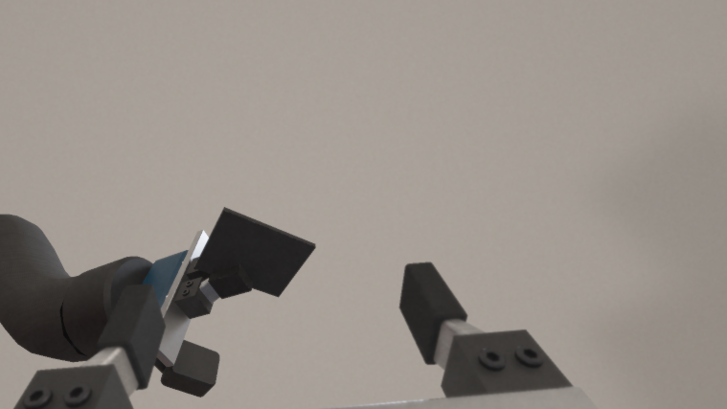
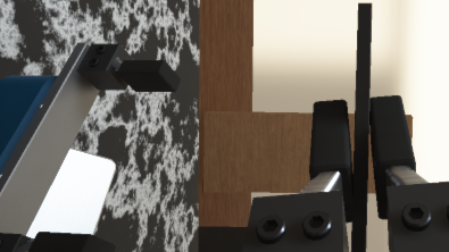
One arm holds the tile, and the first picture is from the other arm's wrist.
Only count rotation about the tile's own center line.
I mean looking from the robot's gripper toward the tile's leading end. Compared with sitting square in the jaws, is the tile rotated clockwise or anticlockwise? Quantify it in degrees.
6° clockwise
